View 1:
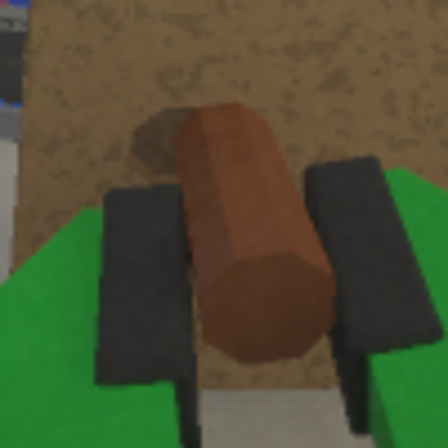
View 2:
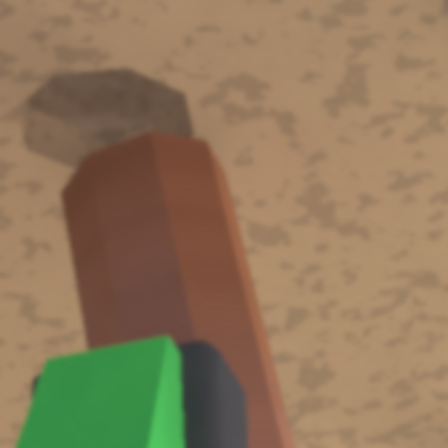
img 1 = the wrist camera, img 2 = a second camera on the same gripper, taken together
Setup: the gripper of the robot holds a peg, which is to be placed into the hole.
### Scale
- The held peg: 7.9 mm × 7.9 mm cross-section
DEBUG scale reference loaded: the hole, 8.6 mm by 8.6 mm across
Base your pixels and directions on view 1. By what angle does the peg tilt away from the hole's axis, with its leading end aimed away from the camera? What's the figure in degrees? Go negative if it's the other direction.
9.7
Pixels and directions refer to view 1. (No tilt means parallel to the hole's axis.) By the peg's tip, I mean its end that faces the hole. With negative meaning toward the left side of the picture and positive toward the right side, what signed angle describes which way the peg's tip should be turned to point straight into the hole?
+2.3°
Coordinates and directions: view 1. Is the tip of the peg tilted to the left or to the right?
The tip is tilted to the left.
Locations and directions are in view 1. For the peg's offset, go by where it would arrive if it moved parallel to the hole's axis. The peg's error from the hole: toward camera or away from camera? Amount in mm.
Toward camera, 0.9 mm.
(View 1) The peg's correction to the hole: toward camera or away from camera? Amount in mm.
Away from camera, 0.9 mm.
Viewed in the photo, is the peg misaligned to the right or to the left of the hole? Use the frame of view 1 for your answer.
Right
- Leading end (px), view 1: (222, 146)
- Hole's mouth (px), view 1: (182, 150)
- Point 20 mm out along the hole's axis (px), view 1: (191, 283)
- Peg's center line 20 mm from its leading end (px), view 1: (249, 240)
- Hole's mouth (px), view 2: (105, 122)
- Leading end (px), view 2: (143, 182)
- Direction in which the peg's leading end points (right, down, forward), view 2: [-0.22, -0.71, 0.67]
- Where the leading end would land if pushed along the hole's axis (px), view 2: (143, 154)
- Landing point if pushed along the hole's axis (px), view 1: (221, 136)
